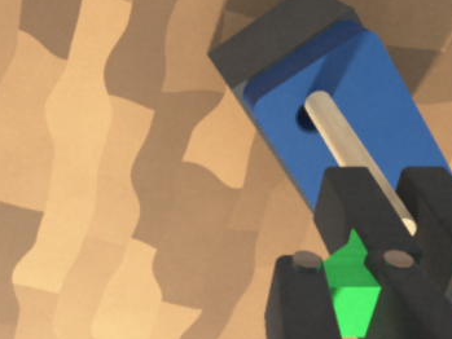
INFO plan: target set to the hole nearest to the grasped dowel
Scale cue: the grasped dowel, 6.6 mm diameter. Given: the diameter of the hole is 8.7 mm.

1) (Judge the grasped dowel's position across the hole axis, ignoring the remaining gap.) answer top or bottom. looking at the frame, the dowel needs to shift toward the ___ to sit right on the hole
bottom
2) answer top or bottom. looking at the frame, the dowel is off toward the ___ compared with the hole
top
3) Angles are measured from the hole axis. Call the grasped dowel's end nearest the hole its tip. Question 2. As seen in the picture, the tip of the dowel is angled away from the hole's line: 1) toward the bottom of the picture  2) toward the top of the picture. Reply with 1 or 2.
2
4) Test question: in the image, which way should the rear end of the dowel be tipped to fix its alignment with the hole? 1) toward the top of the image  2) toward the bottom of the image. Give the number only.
1
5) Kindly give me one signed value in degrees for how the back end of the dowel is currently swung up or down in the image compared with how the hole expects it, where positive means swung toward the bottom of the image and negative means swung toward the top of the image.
+9°
